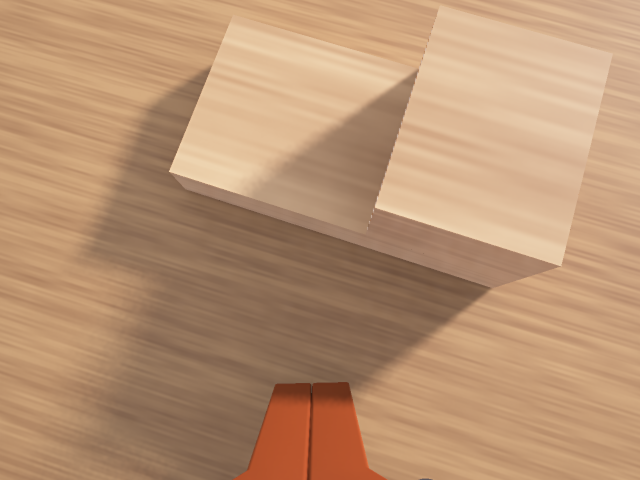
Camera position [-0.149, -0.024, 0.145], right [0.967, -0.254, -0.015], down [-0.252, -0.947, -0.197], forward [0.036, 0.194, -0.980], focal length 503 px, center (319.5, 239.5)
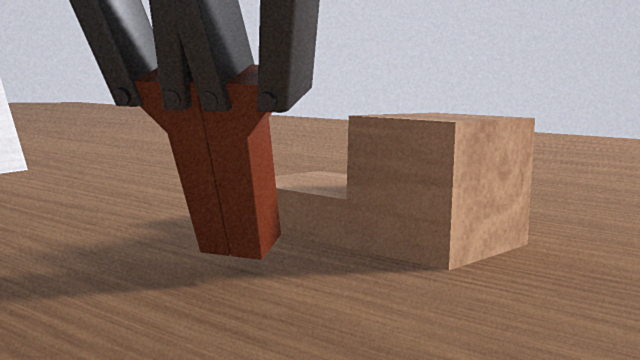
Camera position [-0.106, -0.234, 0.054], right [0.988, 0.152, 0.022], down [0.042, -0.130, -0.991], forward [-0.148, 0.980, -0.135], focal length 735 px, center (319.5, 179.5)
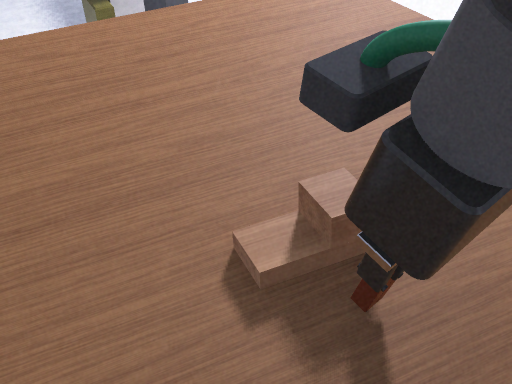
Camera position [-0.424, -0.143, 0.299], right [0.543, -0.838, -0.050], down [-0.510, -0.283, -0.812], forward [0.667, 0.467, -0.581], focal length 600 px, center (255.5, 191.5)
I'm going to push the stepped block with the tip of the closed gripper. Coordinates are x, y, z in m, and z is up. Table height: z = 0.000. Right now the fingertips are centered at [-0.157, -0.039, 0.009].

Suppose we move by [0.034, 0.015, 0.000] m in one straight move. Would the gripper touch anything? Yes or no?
No

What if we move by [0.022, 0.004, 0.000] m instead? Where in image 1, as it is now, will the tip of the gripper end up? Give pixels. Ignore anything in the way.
[391, 371]

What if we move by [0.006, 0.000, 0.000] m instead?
[335, 401]
